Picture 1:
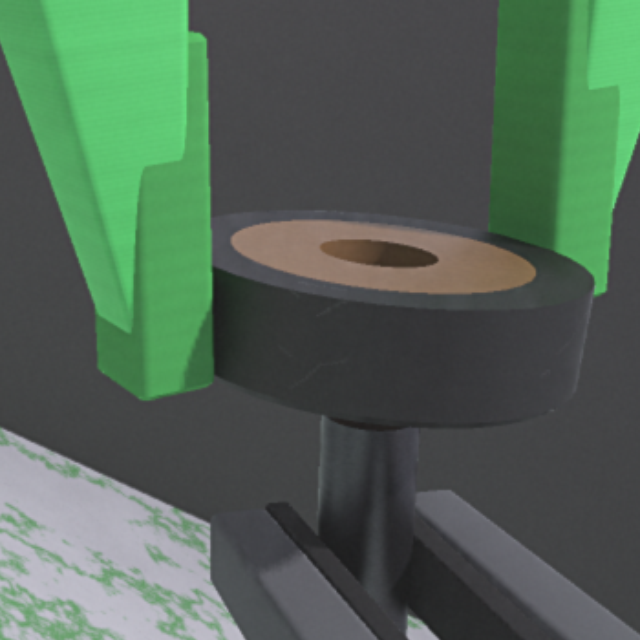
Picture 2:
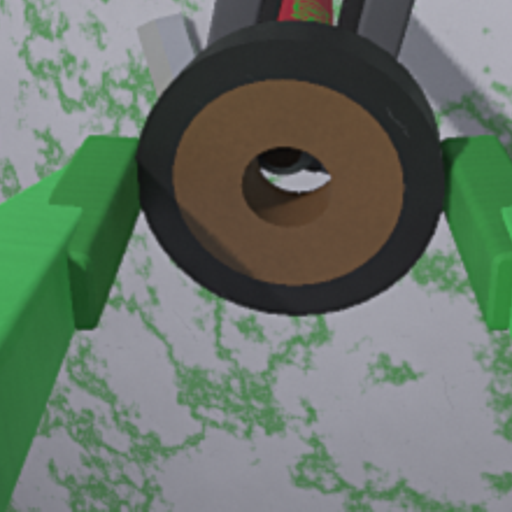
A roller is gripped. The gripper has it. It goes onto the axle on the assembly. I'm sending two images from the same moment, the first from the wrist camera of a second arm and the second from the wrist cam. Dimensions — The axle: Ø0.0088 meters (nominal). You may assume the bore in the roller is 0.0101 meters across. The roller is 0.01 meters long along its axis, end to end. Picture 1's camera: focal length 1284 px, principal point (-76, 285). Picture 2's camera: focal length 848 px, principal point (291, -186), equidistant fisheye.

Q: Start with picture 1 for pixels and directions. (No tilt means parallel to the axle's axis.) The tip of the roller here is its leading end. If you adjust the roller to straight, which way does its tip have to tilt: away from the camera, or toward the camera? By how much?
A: Away from the camera, 2.8 degrees

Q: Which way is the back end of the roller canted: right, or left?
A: It's canted right.

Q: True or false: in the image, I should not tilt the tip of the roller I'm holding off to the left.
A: True

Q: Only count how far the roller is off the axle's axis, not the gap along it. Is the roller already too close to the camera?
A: Yes

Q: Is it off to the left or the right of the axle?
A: left
